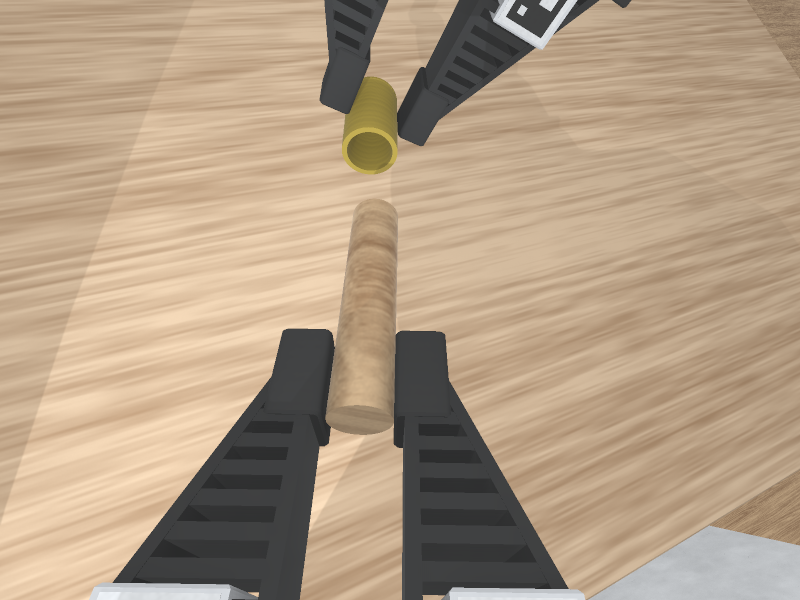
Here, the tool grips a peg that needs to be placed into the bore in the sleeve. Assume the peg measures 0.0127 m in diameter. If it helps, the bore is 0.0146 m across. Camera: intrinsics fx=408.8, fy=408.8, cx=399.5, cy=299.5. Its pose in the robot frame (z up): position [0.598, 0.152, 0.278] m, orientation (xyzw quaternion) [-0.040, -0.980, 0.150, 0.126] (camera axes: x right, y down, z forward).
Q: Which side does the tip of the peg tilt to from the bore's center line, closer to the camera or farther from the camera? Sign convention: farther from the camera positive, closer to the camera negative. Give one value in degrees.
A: 8
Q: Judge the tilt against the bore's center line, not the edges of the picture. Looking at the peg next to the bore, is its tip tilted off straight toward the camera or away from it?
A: Its tip is tilted off away from the camera.
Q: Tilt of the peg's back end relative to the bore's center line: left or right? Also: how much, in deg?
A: left, 2°
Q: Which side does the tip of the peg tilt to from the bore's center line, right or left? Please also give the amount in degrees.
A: right, 2°
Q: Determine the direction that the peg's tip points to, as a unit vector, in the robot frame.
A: [-0.21, -0.90, -0.37]
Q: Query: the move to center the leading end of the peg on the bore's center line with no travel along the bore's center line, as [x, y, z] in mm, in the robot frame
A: [2.4, -0.3, -0.6]
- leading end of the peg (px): (375, 217)
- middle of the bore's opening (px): (369, 152)
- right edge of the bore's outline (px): (392, 153)
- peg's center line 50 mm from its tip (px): (363, 372)
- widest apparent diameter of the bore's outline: 46 px
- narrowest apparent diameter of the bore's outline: 38 px
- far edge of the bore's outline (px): (369, 170)
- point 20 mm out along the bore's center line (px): (367, 196)
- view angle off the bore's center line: 37°
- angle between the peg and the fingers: 0°
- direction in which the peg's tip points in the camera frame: [0.01, -0.76, 0.65]
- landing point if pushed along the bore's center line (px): (377, 152)
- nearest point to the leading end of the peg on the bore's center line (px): (366, 217)
